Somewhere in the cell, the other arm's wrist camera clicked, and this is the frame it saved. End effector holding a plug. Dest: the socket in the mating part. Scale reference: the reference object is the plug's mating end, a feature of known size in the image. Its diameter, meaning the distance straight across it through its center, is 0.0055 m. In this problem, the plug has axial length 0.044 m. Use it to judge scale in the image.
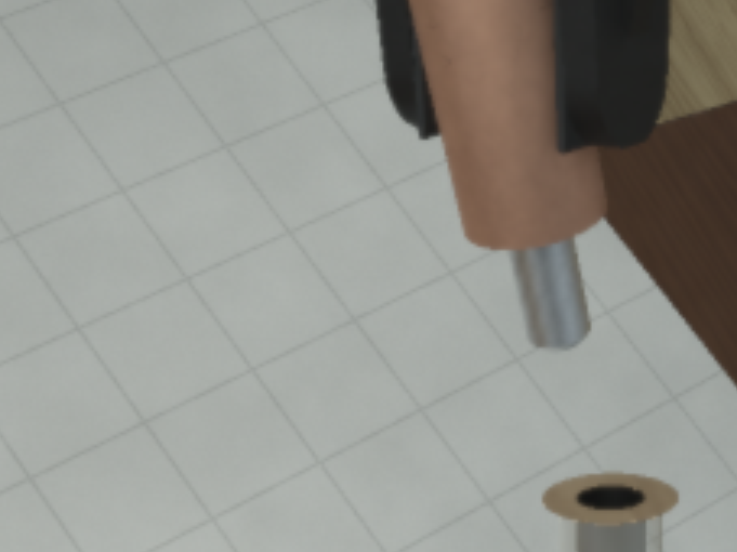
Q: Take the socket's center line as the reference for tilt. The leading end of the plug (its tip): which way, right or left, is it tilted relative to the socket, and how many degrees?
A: Right, 9°
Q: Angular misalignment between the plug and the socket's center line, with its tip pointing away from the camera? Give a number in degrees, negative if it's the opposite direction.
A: 10
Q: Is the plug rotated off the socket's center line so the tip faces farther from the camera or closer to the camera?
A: farther
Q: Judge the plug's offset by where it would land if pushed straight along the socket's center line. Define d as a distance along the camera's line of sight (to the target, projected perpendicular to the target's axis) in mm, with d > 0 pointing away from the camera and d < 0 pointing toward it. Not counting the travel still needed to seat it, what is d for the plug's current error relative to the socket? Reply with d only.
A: 3.5
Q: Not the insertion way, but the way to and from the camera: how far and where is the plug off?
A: 3.5 mm too far from the camera
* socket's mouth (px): (610, 497)
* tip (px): (560, 341)
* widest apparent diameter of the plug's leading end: 45 px
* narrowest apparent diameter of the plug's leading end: 20 px
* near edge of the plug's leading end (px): (561, 351)
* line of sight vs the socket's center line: 68°
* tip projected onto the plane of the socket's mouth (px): (564, 483)
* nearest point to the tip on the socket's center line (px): (608, 352)
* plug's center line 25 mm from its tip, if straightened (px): (552, 25)
